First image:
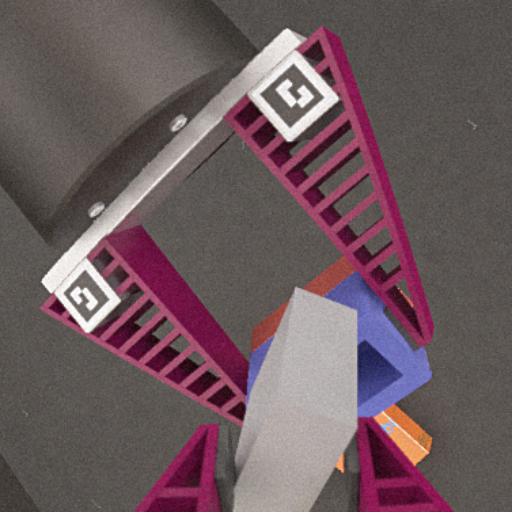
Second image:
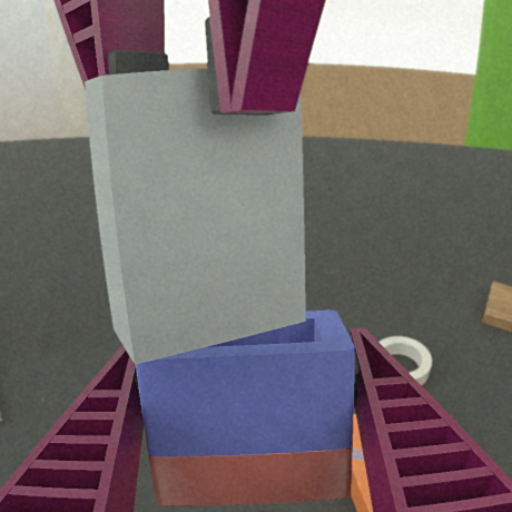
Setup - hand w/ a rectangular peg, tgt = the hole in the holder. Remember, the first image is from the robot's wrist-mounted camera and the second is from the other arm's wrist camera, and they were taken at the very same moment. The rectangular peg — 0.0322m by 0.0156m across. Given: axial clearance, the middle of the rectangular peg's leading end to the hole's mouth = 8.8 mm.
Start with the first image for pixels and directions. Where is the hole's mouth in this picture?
(338, 391)
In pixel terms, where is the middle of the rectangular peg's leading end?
(301, 352)
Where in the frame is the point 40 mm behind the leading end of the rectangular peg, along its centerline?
(287, 457)
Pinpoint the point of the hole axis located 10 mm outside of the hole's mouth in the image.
(340, 415)
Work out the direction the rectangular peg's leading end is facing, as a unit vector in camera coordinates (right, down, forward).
[0.10, -0.53, 0.85]
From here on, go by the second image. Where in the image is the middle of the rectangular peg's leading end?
(208, 325)
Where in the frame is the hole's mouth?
(244, 332)
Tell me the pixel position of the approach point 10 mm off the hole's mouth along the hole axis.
(242, 289)
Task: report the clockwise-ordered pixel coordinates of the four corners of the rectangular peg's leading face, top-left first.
(113, 329), (266, 294), (305, 321), (134, 364)
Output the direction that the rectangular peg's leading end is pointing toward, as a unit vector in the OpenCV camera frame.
[0.04, 0.94, 0.35]
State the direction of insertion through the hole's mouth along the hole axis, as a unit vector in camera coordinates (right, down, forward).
[0.05, 0.97, 0.24]
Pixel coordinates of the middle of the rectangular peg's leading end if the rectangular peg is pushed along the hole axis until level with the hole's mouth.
(211, 370)
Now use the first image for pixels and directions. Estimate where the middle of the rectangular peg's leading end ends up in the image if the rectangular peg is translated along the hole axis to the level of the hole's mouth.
(301, 332)
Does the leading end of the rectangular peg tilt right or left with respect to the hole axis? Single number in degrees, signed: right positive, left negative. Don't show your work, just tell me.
4
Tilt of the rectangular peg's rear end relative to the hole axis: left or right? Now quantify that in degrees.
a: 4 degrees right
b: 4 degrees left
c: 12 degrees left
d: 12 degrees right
b
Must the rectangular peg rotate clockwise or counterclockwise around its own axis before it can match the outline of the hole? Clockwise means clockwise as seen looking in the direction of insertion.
clockwise
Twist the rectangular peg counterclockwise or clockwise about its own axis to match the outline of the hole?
clockwise
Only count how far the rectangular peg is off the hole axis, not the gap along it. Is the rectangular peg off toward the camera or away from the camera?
toward the camera
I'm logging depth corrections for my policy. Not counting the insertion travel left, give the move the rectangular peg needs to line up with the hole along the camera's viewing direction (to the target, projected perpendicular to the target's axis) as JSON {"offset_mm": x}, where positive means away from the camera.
{"offset_mm": 20.2}
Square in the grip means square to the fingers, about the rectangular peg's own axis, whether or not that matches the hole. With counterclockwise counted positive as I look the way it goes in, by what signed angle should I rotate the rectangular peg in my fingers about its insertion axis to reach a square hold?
24°
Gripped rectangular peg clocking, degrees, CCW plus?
-24°
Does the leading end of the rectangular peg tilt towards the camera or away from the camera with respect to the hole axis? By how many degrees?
away, 5 degrees
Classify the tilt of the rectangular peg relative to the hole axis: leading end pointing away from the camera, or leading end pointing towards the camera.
away
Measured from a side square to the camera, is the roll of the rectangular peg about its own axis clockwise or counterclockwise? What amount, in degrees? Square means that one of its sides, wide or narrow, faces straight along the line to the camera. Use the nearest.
clockwise, 15 degrees
